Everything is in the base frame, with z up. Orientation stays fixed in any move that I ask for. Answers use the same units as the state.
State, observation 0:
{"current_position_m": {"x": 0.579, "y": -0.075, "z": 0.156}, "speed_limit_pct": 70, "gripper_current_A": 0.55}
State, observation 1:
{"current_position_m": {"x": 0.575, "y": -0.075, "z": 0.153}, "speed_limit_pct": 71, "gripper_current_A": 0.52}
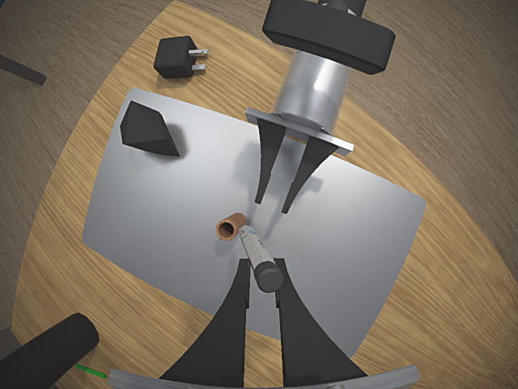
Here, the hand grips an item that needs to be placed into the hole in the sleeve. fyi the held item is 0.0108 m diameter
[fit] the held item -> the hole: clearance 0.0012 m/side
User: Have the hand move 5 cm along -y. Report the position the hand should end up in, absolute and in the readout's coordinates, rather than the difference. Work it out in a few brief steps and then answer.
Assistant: Now at {"x": 0.575, "y": -0.075, "z": 0.153}
Move by {"x": 0.000, "y": -0.050, "z": 0.000}
x: 0.575 + 0.000 = 0.575
y: -0.075 - 0.050 = -0.125
z: 0.153 + 0.000 = 0.153
So: {"x": 0.575, "y": -0.125, "z": 0.153}

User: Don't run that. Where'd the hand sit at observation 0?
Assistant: {"x": 0.579, "y": -0.075, "z": 0.156}
